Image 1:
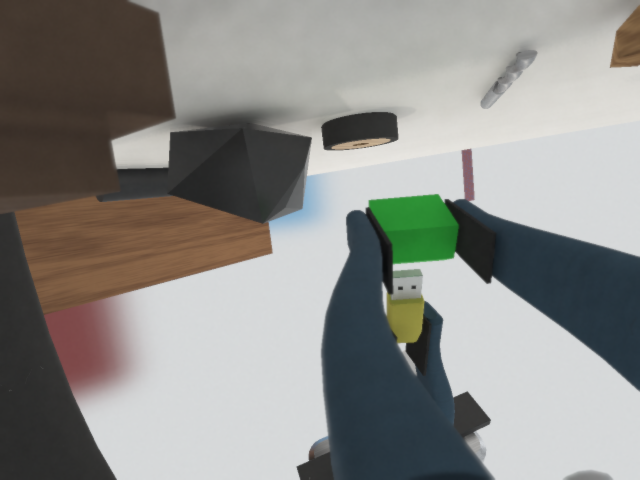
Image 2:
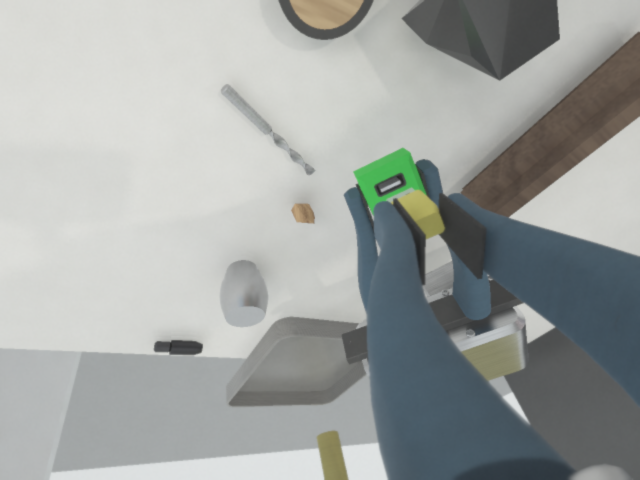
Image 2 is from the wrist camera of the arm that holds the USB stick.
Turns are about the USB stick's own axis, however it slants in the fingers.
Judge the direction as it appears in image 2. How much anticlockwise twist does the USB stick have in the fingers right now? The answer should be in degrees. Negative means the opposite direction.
20
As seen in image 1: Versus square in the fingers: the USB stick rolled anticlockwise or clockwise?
clockwise
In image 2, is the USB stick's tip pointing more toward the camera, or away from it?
away
